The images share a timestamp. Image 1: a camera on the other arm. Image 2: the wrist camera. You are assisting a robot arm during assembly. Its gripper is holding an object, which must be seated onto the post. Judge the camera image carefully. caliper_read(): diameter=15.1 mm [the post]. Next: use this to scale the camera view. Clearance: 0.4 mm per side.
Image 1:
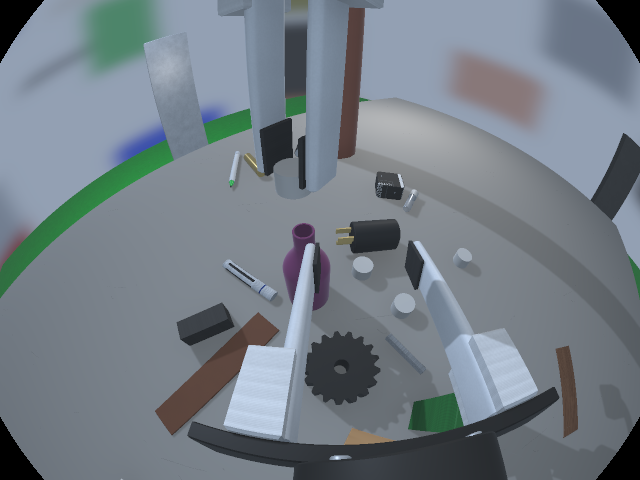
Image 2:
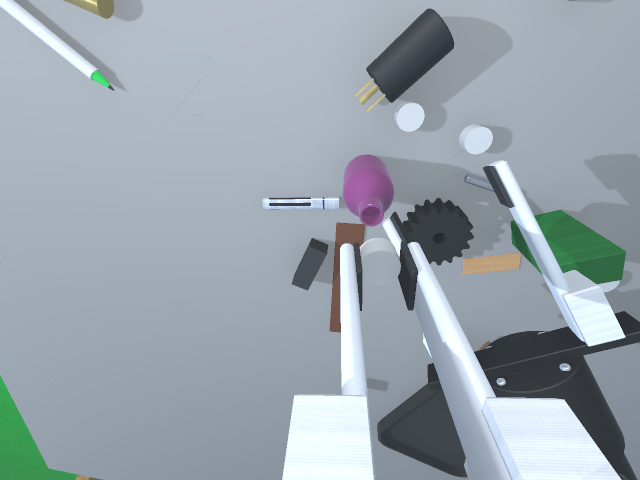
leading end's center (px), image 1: x=294, y=188
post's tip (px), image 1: x=303, y=230
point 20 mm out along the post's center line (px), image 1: x=301, y=206
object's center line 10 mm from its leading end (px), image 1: x=293, y=172
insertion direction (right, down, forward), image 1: [0.01, 0.68, 0.73]
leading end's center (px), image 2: x=376, y=254
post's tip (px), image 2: x=371, y=215
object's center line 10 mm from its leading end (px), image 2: x=379, y=264
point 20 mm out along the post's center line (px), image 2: x=373, y=230
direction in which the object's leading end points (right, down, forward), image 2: [0.05, -0.47, 0.88]
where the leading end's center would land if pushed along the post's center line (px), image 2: x=372, y=223
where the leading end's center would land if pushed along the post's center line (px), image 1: x=299, y=236

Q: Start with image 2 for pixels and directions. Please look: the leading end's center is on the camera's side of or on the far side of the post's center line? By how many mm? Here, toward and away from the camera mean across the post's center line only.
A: far side, 5.7 mm

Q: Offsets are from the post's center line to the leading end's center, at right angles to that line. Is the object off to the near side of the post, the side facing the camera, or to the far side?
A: far

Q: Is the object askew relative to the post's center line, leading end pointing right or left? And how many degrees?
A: left, 2.3°

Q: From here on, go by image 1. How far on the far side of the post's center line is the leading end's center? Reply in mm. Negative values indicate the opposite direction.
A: -4.8

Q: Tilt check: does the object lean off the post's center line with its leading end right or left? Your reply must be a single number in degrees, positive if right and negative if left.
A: -2.2
